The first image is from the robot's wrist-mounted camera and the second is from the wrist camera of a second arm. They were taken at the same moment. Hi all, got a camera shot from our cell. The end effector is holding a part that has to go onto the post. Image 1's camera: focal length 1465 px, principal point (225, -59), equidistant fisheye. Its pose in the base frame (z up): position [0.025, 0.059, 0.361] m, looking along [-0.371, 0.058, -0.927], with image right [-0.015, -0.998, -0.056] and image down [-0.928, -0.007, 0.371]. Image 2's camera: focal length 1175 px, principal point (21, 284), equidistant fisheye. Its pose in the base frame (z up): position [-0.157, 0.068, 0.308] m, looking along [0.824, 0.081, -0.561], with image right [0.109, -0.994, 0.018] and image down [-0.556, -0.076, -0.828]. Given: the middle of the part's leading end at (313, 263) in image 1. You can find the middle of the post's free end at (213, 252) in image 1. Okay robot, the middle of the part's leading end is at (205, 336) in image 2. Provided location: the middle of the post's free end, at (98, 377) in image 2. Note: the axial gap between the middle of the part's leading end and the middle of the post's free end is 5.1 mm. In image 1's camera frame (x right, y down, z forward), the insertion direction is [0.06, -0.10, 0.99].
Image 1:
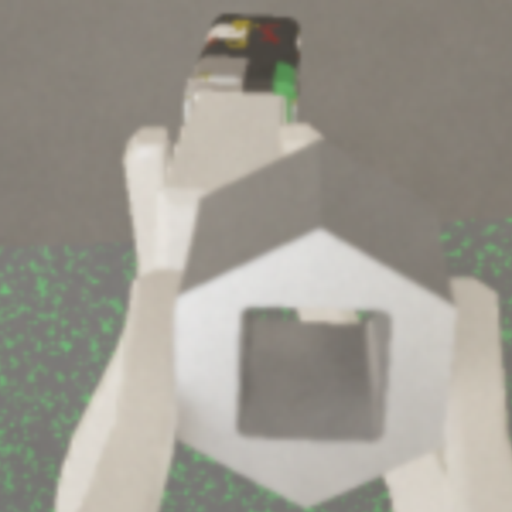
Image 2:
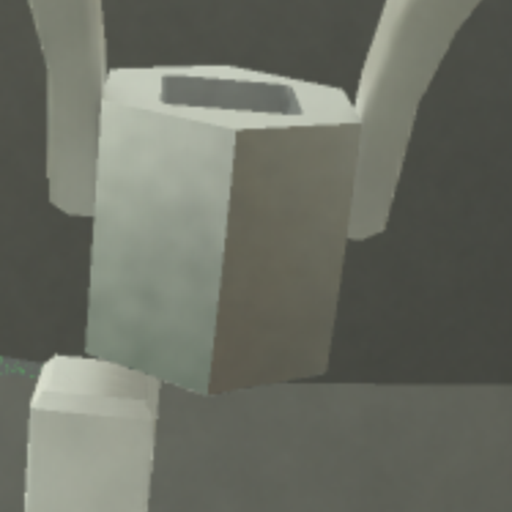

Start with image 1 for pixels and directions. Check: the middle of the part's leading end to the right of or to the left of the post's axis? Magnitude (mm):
10.4 mm right
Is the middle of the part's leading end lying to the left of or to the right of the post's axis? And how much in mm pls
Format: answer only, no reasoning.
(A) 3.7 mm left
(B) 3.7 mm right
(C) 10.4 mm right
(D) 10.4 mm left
C
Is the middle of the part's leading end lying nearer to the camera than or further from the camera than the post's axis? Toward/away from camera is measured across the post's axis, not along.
nearer
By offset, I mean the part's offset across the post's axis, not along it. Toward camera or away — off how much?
1.6 mm toward the camera.
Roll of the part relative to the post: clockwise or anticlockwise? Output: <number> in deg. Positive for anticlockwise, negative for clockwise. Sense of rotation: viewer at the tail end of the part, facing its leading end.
1
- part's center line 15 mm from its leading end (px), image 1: (313, 325)
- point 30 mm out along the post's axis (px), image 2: (119, 87)
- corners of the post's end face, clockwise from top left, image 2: (54, 354), (151, 363), (147, 402), (41, 391)
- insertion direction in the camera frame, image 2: [-0.05, 0.95, 0.31]
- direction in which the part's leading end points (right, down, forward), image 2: [-0.04, 0.92, 0.38]
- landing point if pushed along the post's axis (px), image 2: (200, 382)
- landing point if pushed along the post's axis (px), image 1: (313, 248)
